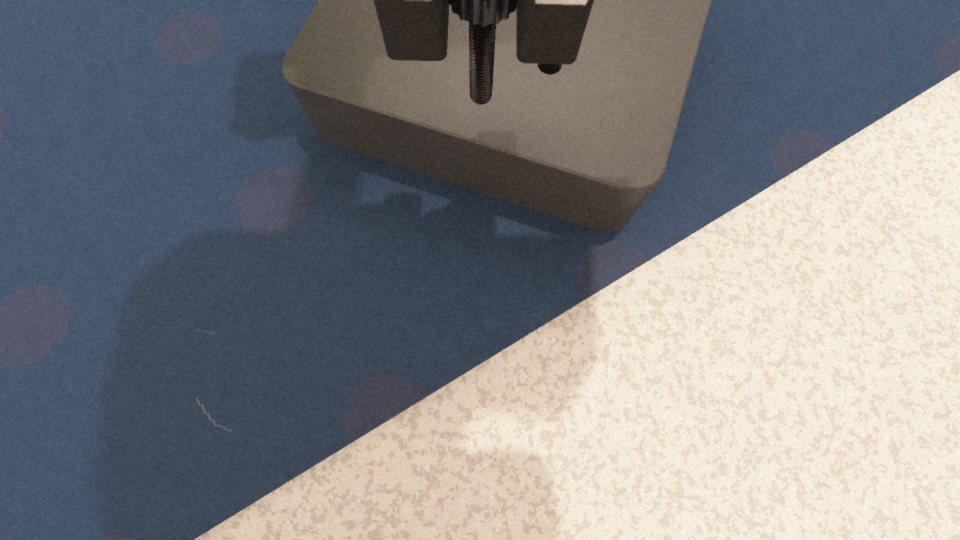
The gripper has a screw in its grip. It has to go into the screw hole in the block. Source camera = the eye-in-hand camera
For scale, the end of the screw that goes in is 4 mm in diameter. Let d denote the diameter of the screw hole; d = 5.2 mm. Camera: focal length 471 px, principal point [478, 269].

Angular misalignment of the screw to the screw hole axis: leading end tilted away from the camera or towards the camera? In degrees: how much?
Away, 4 degrees
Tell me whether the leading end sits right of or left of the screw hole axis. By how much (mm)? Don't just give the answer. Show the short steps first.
Leading end at [480, 95], screw hole at [549, 64]
Gap along the axis ≈ 12.6 mm
Pushed straight in, it lands at [480, 137]
Its miss has a component of 60.5 px left
Scale that way ≈ 4.79 px/mm
Offset = 60.5 / 4.79 = 12.6 mm
Answer: Left, 12.6 mm
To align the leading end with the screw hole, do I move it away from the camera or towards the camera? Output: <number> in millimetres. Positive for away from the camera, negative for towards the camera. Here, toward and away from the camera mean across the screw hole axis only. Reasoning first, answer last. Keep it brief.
Leading end at [480, 95], screw hole at [549, 64]
Gap along the axis ≈ 12.6 mm
Pushed straight in, it lands at [480, 137]
Its miss has a component of 79.1 px towards the camera
Scale that way ≈ 3.97 px/mm
Offset = 79.1 / 3.97 = 19.9 mm
Answer: 19.9
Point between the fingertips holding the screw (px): [482, 13]
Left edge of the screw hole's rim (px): [537, 63]
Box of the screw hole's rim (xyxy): [537, 54, 561, 74]
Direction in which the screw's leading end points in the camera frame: [-0.01, 0.26, 0.96]
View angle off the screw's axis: 35 degrees
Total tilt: 4 degrees
